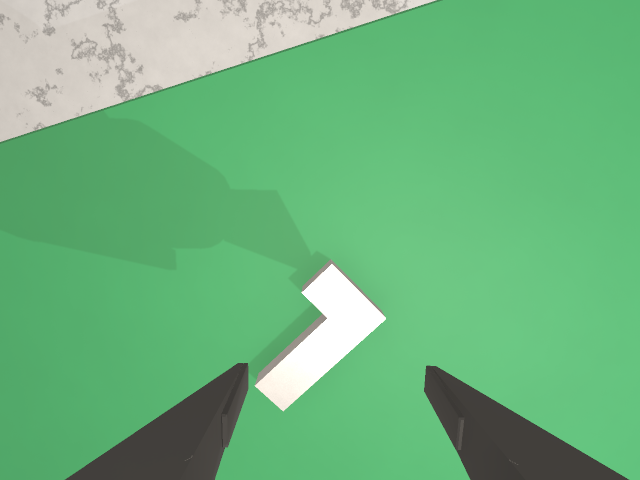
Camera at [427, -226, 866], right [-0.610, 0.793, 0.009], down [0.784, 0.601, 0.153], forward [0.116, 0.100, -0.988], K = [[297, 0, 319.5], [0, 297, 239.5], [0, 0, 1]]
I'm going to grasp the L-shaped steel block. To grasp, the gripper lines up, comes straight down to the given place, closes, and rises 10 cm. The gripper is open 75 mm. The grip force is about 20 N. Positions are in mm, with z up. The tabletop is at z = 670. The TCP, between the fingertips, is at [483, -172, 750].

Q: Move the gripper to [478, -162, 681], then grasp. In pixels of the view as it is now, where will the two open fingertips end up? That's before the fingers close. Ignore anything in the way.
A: [291, 314] and [405, 316]

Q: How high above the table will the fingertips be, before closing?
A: 11 mm

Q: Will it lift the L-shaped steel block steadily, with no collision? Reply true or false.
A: true
